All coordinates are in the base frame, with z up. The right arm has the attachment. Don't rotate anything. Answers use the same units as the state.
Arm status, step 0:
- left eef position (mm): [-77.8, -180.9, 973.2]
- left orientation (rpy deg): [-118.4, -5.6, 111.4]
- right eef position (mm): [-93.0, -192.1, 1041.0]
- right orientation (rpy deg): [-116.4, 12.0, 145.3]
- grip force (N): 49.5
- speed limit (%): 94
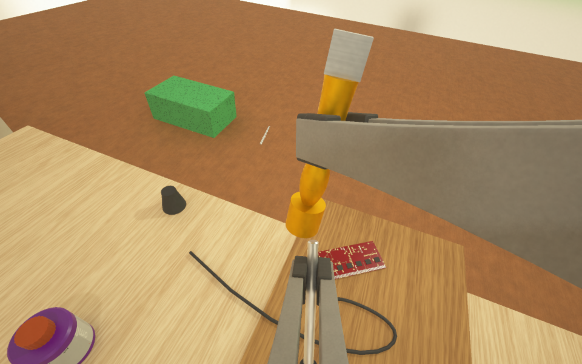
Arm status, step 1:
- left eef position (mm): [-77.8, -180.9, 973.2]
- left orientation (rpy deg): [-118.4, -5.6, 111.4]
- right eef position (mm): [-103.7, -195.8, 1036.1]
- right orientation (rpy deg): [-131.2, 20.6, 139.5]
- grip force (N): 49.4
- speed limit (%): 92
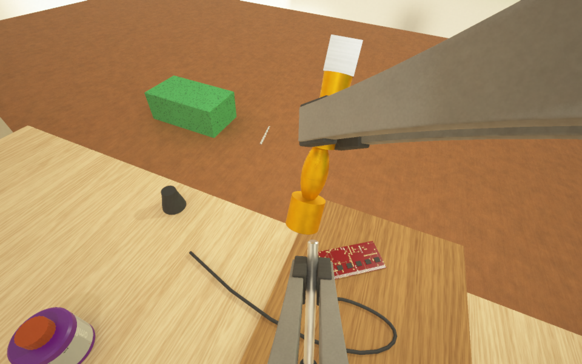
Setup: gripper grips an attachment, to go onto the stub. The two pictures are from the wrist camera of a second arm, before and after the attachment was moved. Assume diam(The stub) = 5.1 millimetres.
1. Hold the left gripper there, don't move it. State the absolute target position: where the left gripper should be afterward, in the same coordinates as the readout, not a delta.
[-77.8, -180.9, 973.2]
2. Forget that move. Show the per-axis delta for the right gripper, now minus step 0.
[-10.7, -3.7, -4.9]
